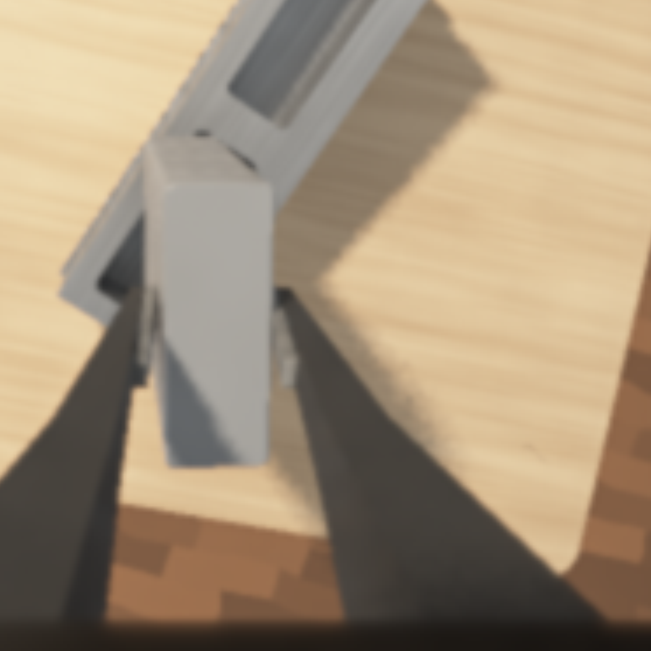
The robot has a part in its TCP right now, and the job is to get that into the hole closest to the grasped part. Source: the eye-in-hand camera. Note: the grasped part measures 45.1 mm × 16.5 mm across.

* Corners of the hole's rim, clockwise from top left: [199, 126], [260, 168], [152, 325], [91, 287]
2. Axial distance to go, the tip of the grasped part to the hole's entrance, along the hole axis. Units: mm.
Unclear from nearly end-on: about 0 to 17 mm. A side view would settle it.
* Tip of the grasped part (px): [181, 238]
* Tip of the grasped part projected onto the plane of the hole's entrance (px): [180, 228]
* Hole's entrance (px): [175, 228]
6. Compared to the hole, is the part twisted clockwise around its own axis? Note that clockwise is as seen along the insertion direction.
No
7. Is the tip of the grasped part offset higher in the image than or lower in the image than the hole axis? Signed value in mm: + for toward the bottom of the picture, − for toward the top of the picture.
0
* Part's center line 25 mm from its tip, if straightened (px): [184, 262]
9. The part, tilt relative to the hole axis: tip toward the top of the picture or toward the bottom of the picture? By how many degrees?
Up, 1 degree
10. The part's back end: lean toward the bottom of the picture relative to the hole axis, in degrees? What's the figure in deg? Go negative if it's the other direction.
1
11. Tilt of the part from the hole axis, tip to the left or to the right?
Left
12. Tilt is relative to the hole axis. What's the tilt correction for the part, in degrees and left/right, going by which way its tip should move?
3° right
